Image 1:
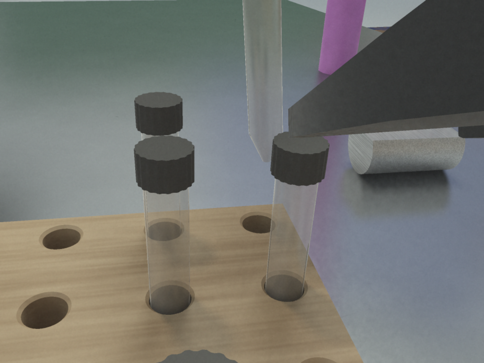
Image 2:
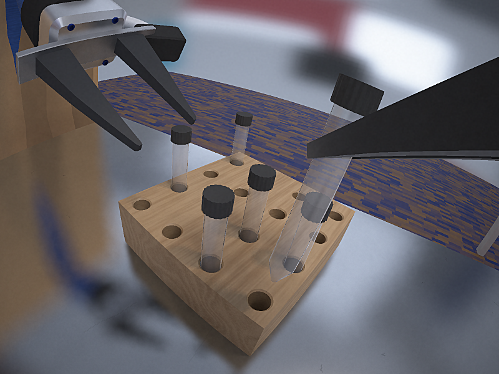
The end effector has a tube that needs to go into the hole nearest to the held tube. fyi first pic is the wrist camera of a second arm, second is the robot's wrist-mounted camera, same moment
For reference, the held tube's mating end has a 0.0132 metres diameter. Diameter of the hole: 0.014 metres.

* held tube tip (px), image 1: [266, 160]
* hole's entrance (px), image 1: [259, 222]
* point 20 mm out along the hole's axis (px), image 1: [262, 180]
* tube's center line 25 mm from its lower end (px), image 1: [264, 100]
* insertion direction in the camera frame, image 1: [-0.05, 0.87, 0.49]
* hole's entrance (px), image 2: [259, 299]
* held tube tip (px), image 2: [274, 279]
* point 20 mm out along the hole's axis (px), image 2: [267, 280]
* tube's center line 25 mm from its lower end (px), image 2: [291, 245]
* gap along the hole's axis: 26.6 mm
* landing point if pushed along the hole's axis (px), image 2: [263, 306]
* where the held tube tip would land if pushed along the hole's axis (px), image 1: [262, 216]
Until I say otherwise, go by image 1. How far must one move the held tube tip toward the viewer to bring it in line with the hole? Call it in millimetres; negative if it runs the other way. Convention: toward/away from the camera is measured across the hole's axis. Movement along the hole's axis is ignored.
4.7
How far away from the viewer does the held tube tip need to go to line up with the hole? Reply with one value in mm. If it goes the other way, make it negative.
-4.7
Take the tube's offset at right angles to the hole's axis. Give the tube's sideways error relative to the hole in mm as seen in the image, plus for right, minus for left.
+1.2 mm
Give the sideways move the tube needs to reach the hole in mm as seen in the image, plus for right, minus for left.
-1.2 mm
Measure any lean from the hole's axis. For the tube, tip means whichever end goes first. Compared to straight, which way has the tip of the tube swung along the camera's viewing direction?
Toward the camera
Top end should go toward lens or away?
toward
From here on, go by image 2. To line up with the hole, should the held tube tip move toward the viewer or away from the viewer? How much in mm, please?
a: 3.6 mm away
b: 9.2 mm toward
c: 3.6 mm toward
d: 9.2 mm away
a
